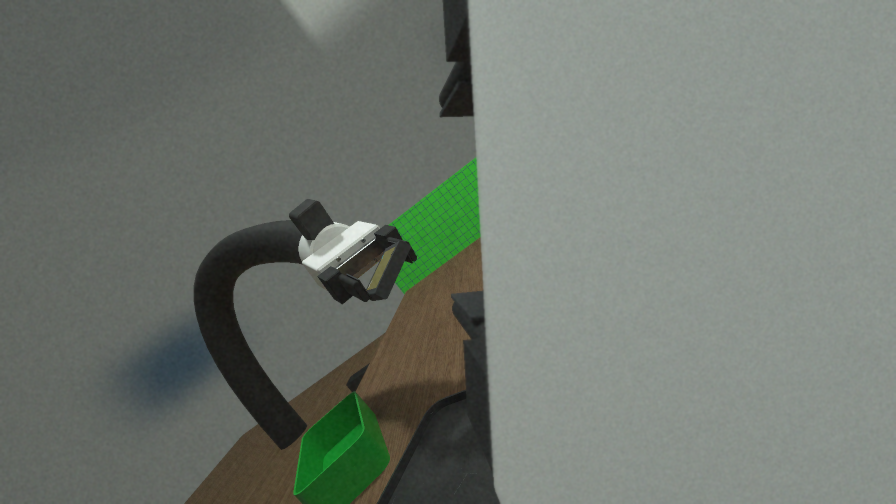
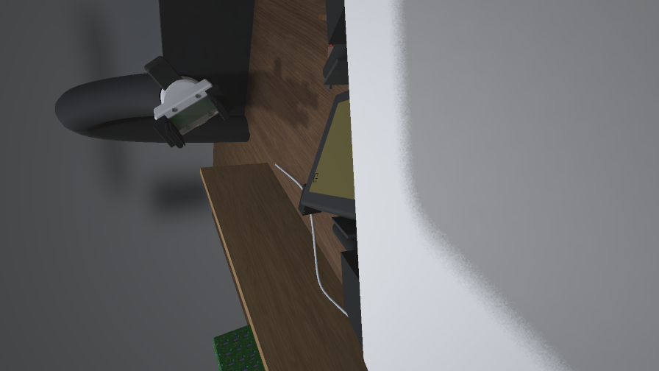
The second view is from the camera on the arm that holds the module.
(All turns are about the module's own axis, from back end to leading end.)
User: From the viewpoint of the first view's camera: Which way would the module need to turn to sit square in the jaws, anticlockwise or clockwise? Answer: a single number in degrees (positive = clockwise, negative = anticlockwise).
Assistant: 25
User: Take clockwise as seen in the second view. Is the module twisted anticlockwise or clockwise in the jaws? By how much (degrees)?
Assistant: clockwise, 25°
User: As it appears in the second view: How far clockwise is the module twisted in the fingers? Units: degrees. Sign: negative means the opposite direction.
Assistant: 25
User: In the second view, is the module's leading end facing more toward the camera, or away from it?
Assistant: away
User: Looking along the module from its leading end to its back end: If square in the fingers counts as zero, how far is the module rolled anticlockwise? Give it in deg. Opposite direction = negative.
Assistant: 25
